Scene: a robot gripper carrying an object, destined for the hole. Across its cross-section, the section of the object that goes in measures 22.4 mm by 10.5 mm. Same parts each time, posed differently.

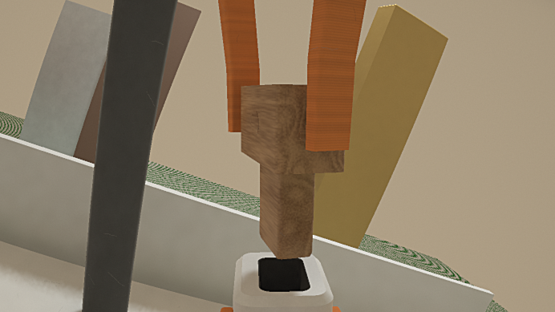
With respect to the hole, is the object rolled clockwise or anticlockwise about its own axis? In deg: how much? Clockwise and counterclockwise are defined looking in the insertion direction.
13° anticlockwise

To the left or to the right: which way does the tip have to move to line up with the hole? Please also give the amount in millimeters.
0.3 mm left

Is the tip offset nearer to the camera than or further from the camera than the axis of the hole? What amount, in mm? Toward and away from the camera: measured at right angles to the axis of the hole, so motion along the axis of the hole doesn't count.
3.1 mm further

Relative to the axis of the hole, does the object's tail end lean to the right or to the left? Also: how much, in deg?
0°
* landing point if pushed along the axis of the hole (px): (283, 269)

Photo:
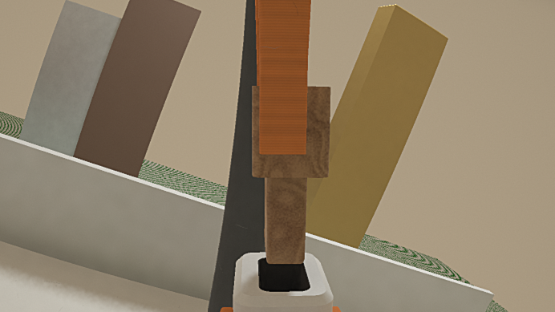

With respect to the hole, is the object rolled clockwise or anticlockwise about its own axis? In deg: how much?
0°

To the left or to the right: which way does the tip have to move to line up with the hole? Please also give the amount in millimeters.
0.0 mm

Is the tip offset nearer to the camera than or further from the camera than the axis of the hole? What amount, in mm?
0.0 mm

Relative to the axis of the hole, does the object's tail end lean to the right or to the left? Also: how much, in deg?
0°
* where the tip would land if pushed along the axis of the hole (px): (282, 273)

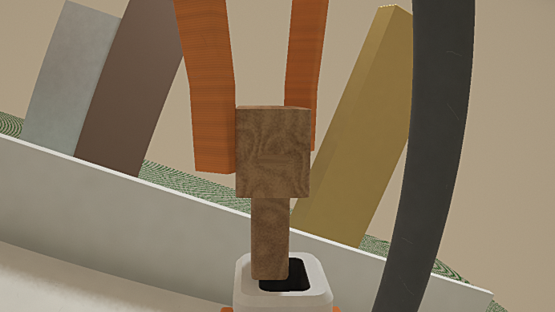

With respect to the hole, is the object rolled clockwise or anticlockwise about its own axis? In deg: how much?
0°

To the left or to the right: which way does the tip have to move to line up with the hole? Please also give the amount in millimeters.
4.4 mm right

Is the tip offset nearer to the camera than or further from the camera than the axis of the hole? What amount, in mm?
1.6 mm further

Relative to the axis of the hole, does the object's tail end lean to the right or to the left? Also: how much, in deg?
0°
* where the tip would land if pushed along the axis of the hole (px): (268, 270)

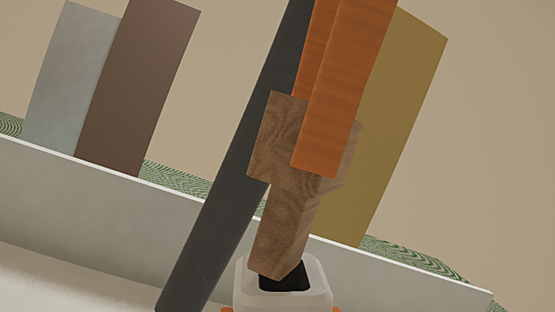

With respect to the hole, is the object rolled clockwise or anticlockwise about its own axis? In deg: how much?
22° clockwise

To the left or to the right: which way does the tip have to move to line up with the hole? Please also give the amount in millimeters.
2.6 mm right

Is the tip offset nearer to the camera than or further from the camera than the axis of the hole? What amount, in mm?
2.3 mm nearer

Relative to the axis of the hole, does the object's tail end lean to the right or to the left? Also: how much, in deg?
16° right
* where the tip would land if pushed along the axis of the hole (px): (273, 275)

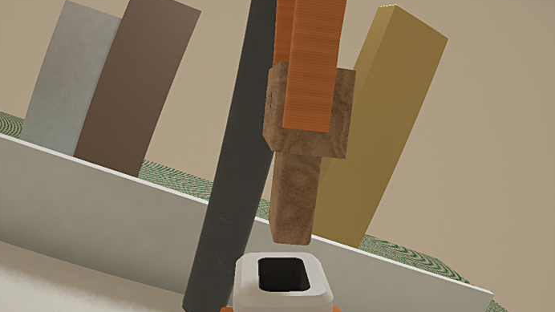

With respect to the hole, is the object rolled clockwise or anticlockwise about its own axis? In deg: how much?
2° anticlockwise

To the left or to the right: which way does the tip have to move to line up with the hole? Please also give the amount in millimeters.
1.2 mm left

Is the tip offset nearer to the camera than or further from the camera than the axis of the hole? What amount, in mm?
1.4 mm further

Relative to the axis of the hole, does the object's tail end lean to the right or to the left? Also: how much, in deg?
6° right
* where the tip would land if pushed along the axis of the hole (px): (286, 271)

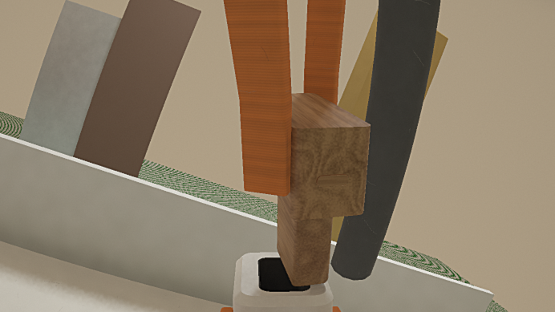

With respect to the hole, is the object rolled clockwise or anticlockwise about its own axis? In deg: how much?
9° anticlockwise

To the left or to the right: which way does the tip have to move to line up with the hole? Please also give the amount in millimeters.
5.4 mm left
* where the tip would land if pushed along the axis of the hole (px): (300, 273)

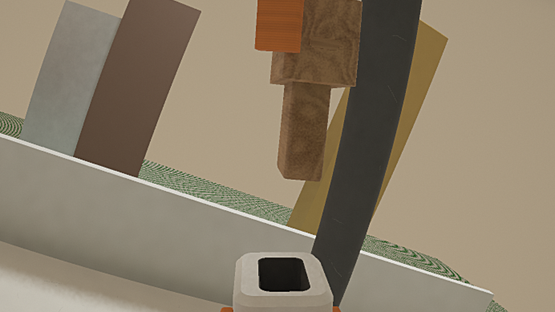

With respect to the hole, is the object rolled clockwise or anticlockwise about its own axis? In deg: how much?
2° anticlockwise

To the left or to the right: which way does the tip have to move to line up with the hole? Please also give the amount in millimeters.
3.7 mm left

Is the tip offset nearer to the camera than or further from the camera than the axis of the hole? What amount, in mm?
4.4 mm further

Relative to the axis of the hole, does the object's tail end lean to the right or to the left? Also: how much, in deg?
5° right
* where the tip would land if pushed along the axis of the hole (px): (294, 267)

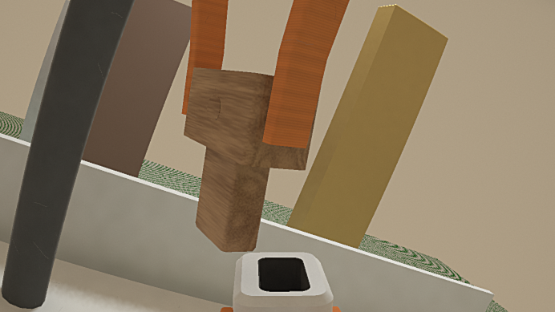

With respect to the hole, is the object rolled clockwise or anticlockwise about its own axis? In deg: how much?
27° anticlockwise

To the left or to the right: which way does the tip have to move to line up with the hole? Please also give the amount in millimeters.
17.5 mm right

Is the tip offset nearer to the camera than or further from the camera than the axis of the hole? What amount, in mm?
0.0 mm

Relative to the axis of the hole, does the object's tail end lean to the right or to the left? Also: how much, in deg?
10° right
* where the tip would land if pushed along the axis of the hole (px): (224, 272)
